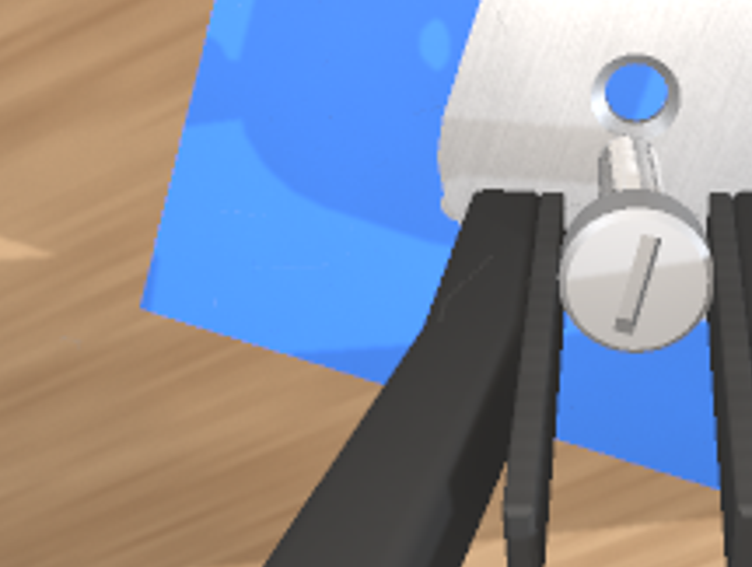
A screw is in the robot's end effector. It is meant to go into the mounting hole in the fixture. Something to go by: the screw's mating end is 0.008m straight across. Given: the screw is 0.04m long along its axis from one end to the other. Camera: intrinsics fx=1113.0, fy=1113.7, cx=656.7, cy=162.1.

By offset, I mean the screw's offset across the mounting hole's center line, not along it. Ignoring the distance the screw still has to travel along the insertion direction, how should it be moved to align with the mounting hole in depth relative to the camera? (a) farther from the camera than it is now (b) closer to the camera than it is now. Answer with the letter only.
b
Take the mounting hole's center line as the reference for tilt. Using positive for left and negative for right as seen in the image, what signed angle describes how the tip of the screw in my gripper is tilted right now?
2°
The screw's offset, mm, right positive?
-1 mm
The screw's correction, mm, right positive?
1 mm
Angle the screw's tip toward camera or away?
toward
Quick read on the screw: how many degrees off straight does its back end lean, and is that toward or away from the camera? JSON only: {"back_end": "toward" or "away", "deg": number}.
{"back_end": "toward", "deg": 2}
